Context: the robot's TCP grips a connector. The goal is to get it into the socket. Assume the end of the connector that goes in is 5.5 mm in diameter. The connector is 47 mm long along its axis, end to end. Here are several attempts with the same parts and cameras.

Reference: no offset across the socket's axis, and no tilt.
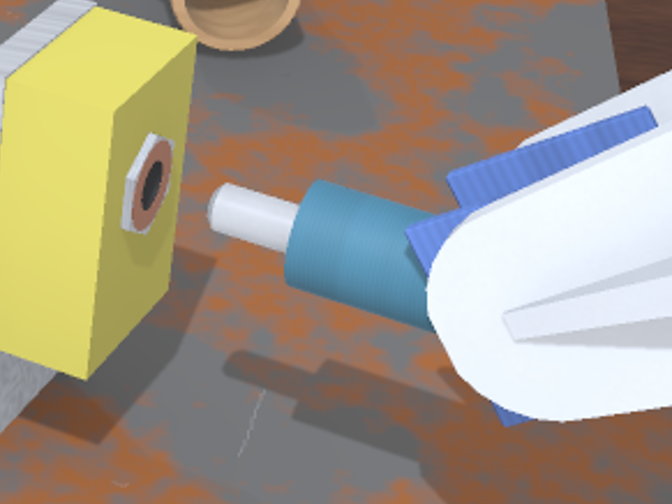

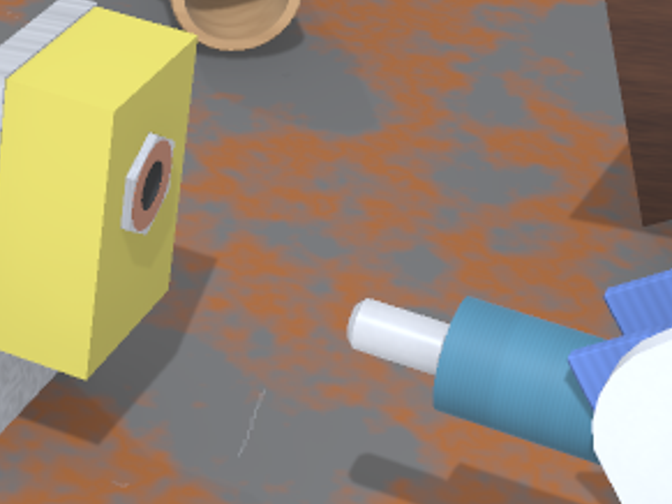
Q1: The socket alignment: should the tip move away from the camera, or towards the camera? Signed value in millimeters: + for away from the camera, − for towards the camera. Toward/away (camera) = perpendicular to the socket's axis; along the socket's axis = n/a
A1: 7.9
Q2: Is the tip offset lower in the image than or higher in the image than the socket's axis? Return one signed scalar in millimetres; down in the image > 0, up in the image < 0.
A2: 7.4
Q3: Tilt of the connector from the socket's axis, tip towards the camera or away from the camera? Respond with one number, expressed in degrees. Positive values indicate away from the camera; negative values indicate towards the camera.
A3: 0
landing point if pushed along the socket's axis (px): (110, 242)
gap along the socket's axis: 28.5 mm

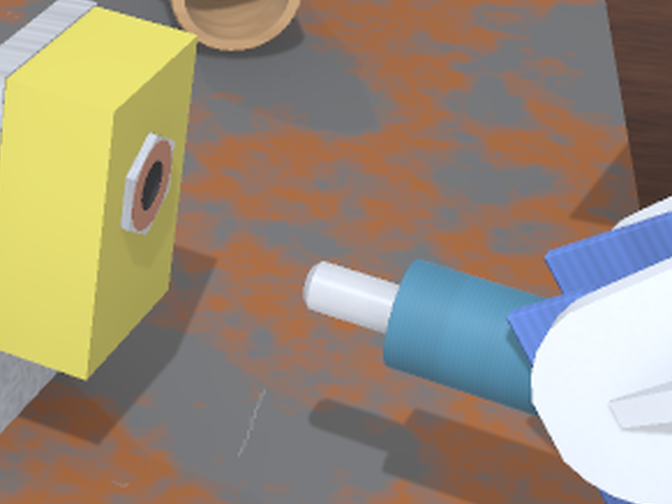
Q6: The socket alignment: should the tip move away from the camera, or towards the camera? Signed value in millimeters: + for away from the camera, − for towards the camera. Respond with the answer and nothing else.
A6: -3.0
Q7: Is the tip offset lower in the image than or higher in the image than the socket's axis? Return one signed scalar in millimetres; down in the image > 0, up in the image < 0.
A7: 5.1
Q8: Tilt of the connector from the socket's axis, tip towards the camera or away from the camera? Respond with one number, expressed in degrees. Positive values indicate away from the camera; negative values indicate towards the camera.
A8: 0
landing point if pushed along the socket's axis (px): (146, 230)
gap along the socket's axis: 20.0 mm
